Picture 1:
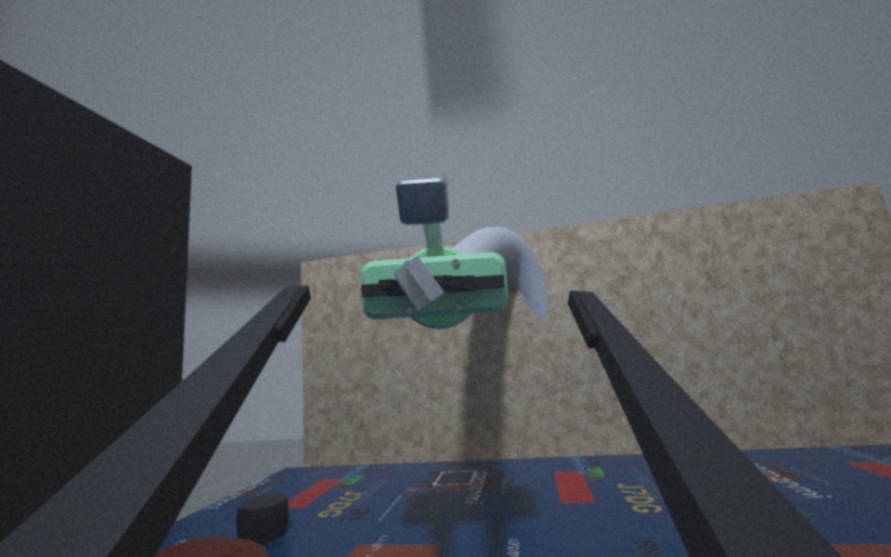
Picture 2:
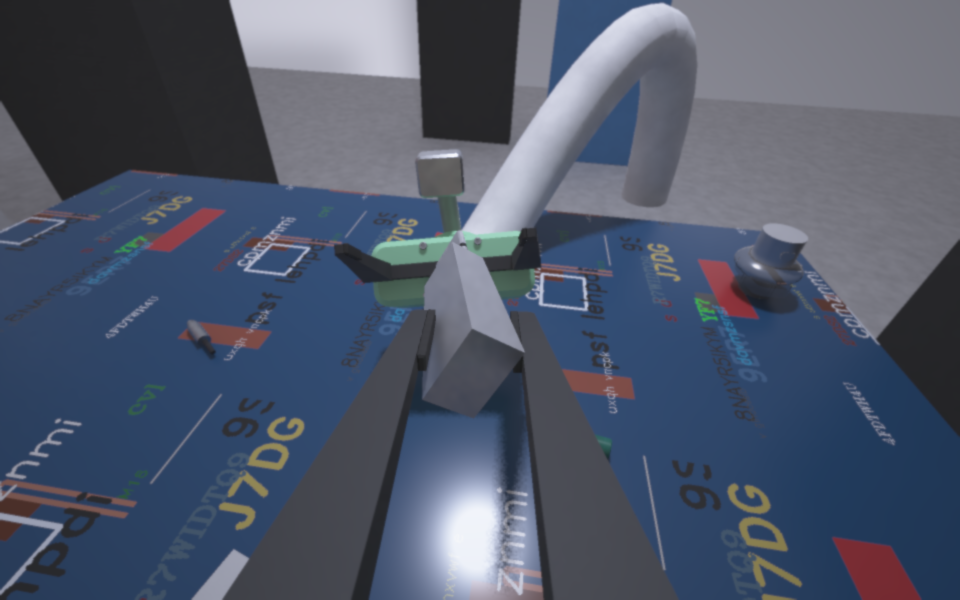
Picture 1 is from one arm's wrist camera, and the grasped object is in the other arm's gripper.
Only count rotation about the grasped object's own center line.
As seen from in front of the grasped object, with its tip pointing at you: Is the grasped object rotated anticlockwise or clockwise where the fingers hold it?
anticlockwise
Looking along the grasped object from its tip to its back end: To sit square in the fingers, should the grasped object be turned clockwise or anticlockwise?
clockwise
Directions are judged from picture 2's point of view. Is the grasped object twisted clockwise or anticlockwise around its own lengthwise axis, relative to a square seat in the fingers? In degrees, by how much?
clockwise, 32°
